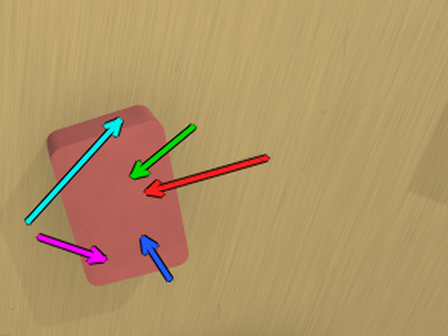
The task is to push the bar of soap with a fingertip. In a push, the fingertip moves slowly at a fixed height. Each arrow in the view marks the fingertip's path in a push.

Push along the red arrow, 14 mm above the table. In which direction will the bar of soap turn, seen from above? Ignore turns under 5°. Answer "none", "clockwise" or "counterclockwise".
none
